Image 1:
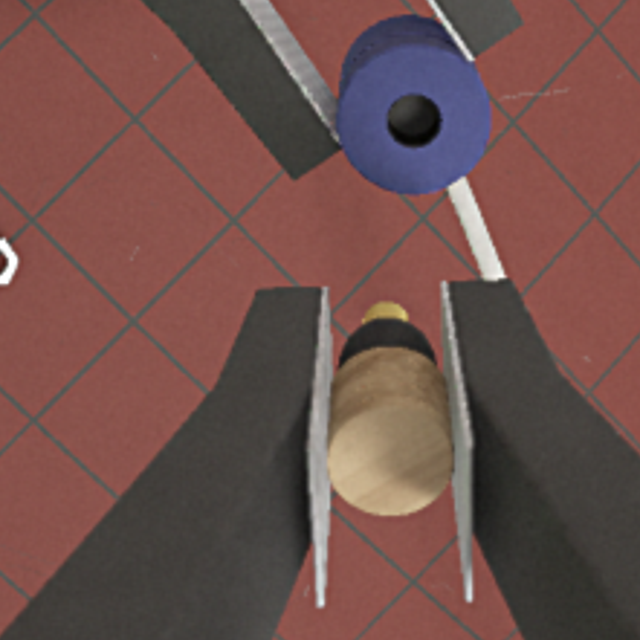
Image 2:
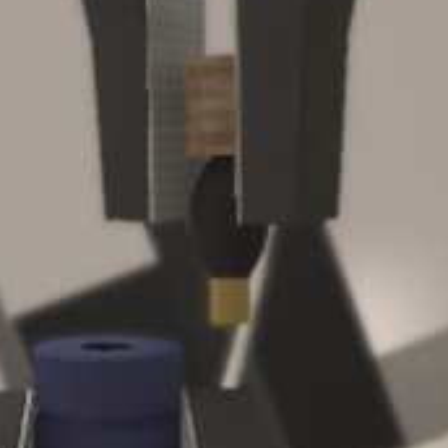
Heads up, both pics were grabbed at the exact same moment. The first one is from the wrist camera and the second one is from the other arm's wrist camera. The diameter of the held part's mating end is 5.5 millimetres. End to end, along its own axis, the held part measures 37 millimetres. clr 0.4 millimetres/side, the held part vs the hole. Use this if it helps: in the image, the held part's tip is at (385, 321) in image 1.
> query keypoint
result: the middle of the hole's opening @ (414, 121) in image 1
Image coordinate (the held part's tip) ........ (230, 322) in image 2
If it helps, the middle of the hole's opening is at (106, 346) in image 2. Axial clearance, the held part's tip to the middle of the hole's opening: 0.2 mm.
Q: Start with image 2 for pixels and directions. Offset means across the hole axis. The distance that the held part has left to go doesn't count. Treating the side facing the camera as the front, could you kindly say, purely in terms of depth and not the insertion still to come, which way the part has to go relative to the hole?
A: Toward the front
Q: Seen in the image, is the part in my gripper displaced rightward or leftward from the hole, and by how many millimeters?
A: Rightward, 16.2 mm
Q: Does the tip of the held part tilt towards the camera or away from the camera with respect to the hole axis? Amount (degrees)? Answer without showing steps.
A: 0°
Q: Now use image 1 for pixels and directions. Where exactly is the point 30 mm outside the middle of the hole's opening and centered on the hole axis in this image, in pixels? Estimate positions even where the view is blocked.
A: (425, 194)
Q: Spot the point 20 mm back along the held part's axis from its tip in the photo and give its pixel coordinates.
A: (388, 390)
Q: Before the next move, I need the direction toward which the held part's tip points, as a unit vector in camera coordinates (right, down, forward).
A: [0.04, -0.17, 0.98]
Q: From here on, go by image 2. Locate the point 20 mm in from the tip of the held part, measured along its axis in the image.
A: (229, 178)
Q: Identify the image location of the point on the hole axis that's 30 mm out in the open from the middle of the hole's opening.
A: (104, 101)
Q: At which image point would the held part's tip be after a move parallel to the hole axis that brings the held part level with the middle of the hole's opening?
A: (230, 323)
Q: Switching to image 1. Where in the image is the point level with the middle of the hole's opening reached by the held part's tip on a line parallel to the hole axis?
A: (385, 321)
